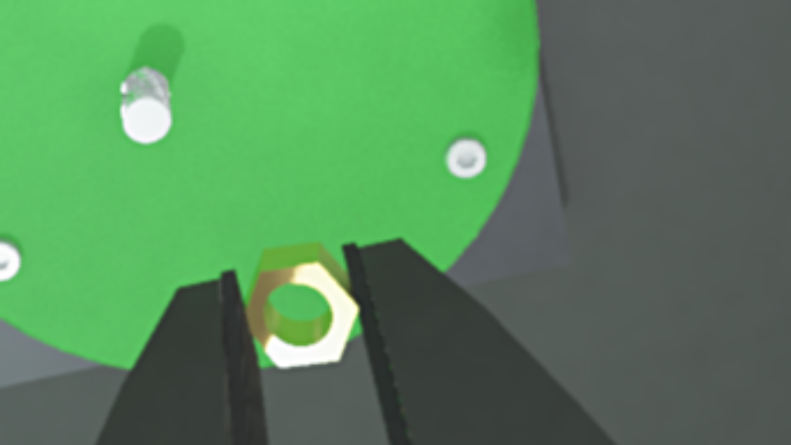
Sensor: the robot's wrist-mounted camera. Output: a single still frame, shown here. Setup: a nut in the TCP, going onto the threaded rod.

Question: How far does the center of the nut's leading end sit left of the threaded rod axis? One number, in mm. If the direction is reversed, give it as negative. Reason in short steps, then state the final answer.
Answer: Leading end at [300, 289], threaded rod at [146, 120]
Gap along the axis ≈ 30.2 mm
Pushed straight on, it lands at [268, 149]
Its miss has a component of 116.9 px right
Scale that way ≈ 8.26 px/mm
Offset = 116.9 / 8.26 = 14.2 mm
Answer: -14.2
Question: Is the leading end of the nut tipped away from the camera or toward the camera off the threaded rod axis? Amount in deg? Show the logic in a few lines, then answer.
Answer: Leading end at [300, 289]
10 mm back along its center line: [297, 342]
If it were straight, that would be at [314, 351]
The difference has a component of 9.6 px toward the camera
At about 9.74 px/mm, that's 9.6 / 9.74 = 1.0 mm
Its rear end leans asin(1.0 / 10) = 6° that way, so its leading end points away from the camera
Answer: Away, 6 deg
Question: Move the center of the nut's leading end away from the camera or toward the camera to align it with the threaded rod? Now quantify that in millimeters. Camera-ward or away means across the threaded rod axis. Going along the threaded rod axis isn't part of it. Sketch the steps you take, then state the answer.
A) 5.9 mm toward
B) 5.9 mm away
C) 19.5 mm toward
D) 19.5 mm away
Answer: Leading end at [300, 289], threaded rod at [146, 120]
Gap along the axis ≈ 30.2 mm
Pushed straight on, it lands at [268, 149]
Its miss has a component of 44.8 px away from the camera
Scale that way ≈ 7.63 px/mm
Offset = 44.8 / 7.63 = 5.9 mm
Answer: A
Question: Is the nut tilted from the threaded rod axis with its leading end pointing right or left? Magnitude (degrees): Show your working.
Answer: Leading end at [300, 289]
10 mm back along its center line: [297, 342]
If it were straight, that would be at [314, 351]
The difference has a component of 16.5 px left
At about 11.01 px/mm, that's 16.5 / 11.01 = 1.5 mm
Its rear end leans asin(1.5 / 10) = 9° that way, so its leading end points right
Answer: Right, 9 deg
